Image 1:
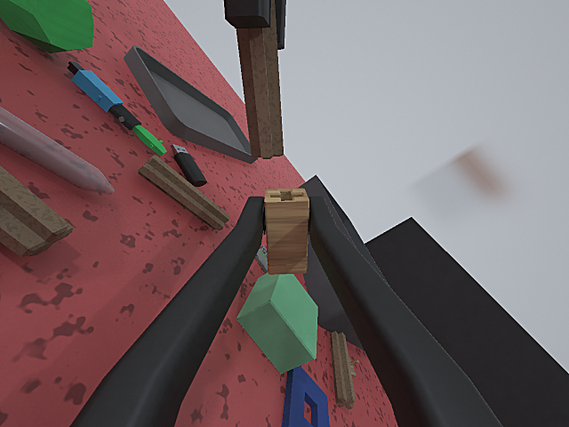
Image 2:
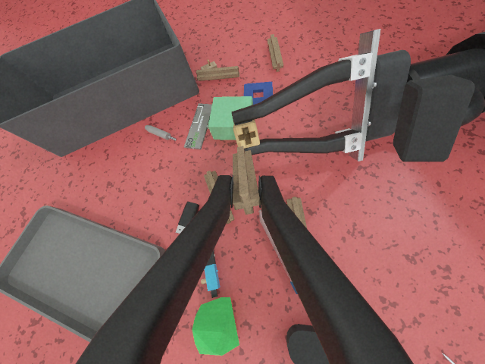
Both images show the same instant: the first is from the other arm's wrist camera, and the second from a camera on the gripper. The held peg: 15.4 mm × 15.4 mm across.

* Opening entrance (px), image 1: (286,194)
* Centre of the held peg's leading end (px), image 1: (268,156)
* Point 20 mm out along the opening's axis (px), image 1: (285,152)
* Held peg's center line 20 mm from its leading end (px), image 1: (263,110)
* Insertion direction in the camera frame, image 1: [0.01, 0.91, 0.40]
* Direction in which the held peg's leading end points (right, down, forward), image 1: [0.06, 0.90, 0.42]
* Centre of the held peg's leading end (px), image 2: (242,154)
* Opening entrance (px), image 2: (246,136)
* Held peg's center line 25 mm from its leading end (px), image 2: (243,169)
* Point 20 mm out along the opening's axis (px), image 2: (247,144)
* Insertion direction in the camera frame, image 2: [-0.02, -0.53, 0.85]
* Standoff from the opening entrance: 17.3 mm
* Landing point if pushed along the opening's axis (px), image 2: (242,146)
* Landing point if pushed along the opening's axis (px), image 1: (269,190)
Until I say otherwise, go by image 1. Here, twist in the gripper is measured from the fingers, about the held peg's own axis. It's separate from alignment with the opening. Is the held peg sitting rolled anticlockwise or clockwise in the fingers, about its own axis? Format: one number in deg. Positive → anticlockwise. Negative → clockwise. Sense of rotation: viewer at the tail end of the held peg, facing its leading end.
12
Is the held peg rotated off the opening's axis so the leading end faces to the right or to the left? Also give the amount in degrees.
3 degrees right
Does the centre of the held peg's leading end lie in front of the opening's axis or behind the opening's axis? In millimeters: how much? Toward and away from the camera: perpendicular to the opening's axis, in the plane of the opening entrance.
6.6 mm behind
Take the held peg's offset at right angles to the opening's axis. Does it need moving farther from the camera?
No.
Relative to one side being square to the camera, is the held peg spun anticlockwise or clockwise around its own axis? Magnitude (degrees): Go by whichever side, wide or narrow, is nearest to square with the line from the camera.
4 degrees clockwise
